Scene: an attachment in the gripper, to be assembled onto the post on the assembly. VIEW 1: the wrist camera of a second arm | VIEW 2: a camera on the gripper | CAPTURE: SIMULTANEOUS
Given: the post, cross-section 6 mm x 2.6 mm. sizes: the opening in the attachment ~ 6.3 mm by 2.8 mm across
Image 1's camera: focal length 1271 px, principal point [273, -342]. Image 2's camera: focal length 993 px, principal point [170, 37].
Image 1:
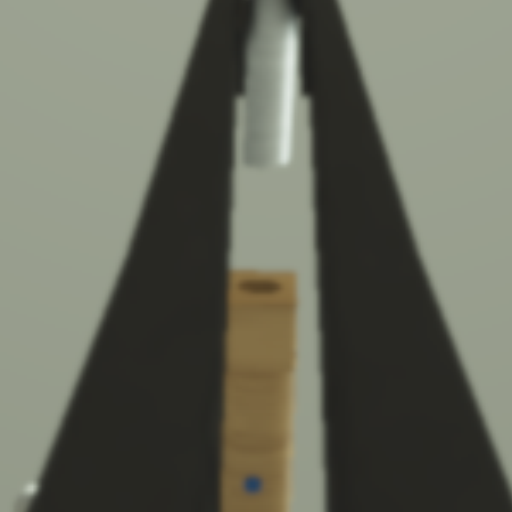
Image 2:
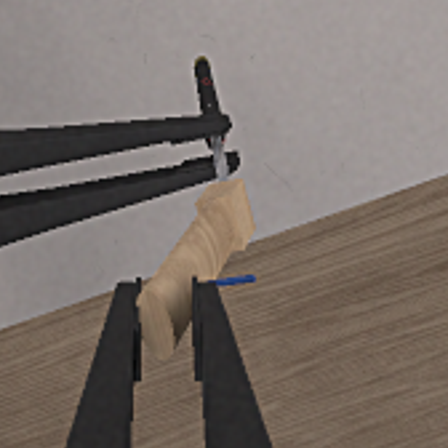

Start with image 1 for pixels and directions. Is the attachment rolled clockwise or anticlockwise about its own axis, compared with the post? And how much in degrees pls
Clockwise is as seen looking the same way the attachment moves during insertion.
anticlockwise, 11 deg
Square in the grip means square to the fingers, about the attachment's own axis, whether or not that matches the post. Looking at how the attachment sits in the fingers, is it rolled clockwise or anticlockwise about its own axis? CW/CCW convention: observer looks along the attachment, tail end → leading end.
anticlockwise
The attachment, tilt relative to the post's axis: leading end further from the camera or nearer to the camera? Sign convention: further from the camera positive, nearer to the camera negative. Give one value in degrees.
+17
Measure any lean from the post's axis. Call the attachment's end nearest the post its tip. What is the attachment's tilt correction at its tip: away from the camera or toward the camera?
The tip needs 17° toward the camera.
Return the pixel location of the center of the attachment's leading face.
[259, 286]
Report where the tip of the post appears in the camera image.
[265, 159]
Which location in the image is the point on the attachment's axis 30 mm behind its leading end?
[253, 475]
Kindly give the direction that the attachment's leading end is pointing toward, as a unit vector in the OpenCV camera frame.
[0.03, -0.98, -0.19]
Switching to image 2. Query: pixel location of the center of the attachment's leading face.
[232, 206]
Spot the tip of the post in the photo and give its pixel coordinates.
[222, 172]
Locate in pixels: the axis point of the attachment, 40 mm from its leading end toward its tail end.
[174, 296]
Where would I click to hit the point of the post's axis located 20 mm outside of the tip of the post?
[227, 198]
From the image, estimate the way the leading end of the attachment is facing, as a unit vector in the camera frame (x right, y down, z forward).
[0.28, -0.18, 0.94]
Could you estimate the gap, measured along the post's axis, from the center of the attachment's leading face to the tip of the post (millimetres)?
25 mm
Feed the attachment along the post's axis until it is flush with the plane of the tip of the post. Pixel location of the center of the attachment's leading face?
[225, 171]
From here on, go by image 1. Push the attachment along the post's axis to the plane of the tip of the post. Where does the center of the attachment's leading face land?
[265, 155]
